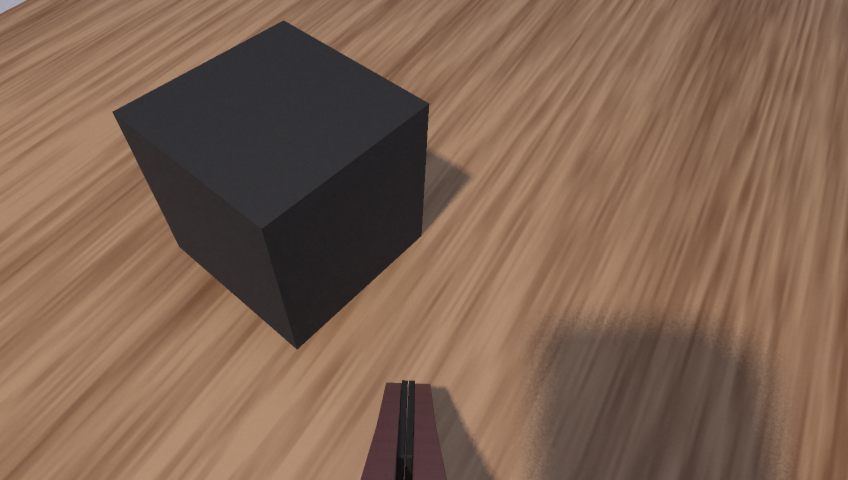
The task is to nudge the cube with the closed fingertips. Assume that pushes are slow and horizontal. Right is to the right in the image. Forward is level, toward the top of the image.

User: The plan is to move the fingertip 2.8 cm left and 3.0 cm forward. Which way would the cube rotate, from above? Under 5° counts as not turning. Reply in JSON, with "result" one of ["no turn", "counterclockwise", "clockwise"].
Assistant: {"result": "clockwise"}

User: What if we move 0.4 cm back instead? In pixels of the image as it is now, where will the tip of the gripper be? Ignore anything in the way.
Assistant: [407, 419]
